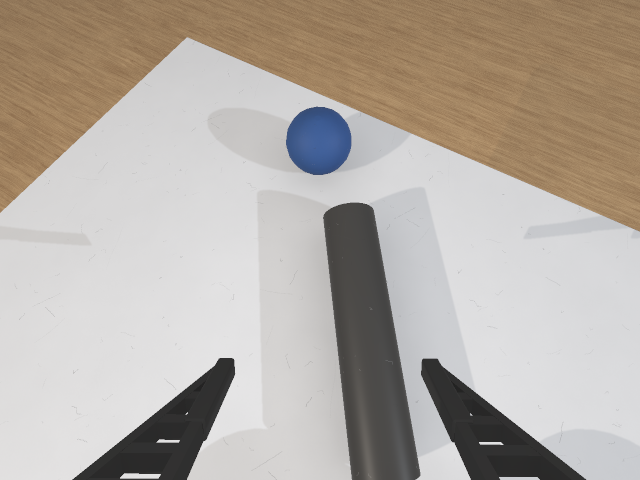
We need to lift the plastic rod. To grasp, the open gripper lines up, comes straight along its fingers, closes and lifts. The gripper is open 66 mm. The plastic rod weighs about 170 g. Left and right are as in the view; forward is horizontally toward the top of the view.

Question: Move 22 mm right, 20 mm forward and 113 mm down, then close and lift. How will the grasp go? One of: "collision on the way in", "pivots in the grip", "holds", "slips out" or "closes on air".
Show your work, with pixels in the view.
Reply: Open fingertips: (310, 342) and (407, 342)
Their height above the table: 4 mm
Way in: clear.
The fingers overlap it by 43 mm from their tips.
Width at the pads: 38 mm
Once gripped, the pads press on it about 5° from head-on.
Weight: about 170 g
Center of mass: (364, 326)
The pads can hold that.
Answer: holds

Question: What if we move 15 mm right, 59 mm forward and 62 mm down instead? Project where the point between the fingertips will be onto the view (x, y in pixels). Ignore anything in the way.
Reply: (352, 264)

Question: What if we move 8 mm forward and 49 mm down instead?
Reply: (327, 354)

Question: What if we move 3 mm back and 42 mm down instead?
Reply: (327, 377)

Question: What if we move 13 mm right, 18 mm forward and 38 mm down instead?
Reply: (353, 329)

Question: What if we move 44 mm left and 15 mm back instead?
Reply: (199, 414)

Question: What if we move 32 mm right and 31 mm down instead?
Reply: (401, 369)

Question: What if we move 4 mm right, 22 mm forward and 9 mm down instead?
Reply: (337, 308)

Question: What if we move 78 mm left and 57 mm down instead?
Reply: (175, 371)
